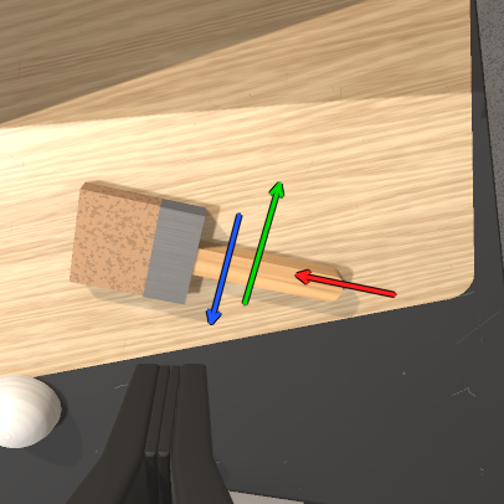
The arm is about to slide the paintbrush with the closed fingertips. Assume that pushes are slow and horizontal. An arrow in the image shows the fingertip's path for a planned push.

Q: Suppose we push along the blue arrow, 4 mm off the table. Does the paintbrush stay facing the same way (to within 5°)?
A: No.
